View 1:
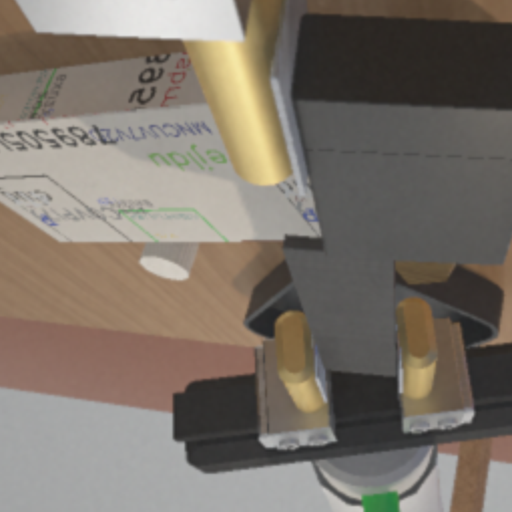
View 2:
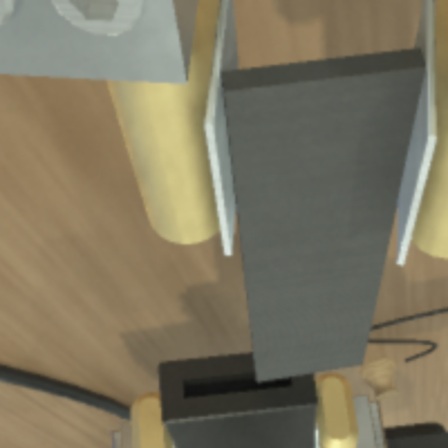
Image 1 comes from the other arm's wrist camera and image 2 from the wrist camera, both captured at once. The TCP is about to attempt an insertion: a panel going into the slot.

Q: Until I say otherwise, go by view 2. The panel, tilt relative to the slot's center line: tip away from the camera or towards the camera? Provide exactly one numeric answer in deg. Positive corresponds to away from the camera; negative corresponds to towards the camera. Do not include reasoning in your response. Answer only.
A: 0
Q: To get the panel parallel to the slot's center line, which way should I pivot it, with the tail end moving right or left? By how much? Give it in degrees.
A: 0°
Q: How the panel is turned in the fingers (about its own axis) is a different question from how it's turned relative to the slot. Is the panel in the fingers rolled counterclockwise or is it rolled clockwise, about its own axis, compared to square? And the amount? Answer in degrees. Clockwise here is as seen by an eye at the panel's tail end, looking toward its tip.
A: counterclockwise, 13°
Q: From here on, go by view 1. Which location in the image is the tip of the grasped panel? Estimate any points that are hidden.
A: (338, 245)
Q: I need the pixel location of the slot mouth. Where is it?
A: (416, 228)
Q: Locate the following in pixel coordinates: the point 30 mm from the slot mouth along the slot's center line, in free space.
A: (412, 303)
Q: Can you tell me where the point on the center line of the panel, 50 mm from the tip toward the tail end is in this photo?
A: (356, 347)
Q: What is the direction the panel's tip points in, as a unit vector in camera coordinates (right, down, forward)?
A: [0.02, -0.35, -0.94]
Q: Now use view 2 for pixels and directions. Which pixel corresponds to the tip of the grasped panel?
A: (308, 366)
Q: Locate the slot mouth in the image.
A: (237, 383)
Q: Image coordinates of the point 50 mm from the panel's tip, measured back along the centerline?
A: (318, 183)
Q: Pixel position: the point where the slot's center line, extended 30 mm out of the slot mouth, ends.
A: (222, 301)
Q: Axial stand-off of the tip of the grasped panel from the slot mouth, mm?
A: 5.5 mm
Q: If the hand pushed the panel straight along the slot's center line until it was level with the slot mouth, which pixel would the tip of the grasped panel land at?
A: (308, 379)
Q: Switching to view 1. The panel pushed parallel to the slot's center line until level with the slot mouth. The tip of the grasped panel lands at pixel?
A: (335, 229)
